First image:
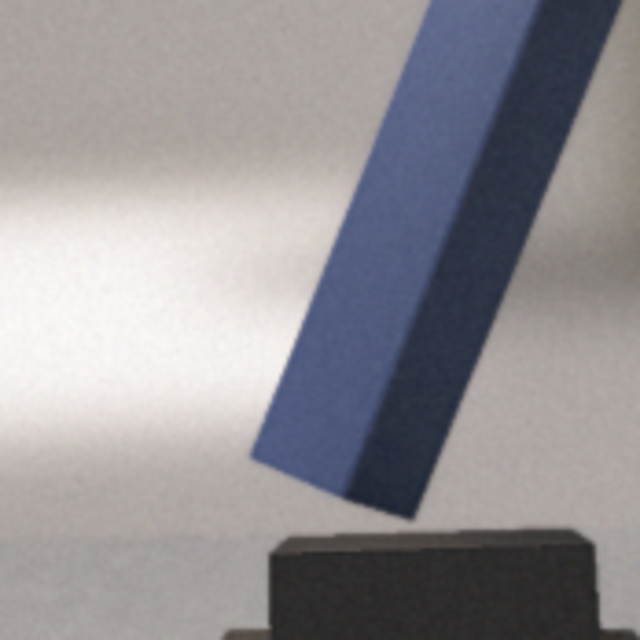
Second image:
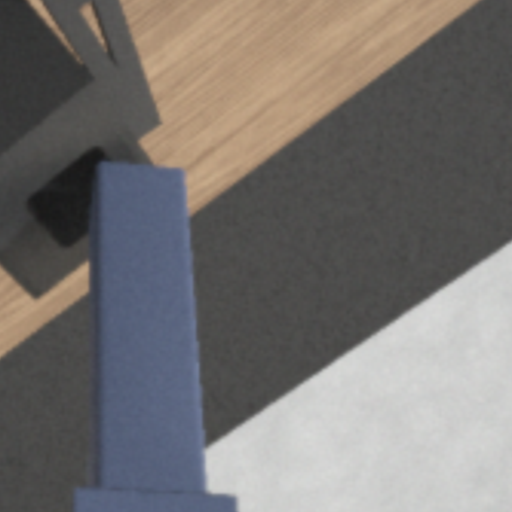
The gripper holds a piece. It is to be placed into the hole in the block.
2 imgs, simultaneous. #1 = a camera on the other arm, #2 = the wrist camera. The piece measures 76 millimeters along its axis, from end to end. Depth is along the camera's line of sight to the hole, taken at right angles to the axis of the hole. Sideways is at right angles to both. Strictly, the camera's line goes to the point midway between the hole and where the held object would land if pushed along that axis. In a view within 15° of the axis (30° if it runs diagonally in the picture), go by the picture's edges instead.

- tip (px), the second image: [136, 199]
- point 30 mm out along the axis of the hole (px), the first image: [389, 221]
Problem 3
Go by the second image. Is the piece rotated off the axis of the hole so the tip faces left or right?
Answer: right
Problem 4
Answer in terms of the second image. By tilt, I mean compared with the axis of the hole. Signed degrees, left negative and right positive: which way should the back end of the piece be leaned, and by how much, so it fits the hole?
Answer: +23°
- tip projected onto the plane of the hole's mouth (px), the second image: [115, 173]
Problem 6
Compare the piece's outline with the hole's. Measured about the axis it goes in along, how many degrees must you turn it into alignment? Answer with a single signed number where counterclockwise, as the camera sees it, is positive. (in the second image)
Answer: +34 degrees
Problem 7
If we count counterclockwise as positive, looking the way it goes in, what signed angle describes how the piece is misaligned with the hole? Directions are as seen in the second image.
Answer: -34°
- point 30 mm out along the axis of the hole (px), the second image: [192, 346]
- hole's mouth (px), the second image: [80, 199]
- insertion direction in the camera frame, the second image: [-0.47, -0.70, 0.53]
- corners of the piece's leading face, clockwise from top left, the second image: [96, 161], [186, 168], [174, 235], [88, 229]
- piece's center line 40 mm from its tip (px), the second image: [143, 436]
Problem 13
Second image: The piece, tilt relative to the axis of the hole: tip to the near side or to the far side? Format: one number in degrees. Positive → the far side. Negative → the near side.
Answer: 14
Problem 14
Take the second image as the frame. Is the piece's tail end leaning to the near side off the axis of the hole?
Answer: yes
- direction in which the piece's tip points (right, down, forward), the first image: [-0.37, 0.93, 0.02]
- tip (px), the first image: [331, 490]
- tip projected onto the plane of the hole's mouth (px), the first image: [333, 557]
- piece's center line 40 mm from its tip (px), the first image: [506, 55]
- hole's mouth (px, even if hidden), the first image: [401, 555]
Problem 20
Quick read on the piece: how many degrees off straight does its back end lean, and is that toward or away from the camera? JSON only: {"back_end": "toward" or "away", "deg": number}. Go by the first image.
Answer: {"back_end": "toward", "deg": 14}
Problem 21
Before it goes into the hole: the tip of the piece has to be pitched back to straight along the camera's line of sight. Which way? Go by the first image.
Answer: Toward the lens
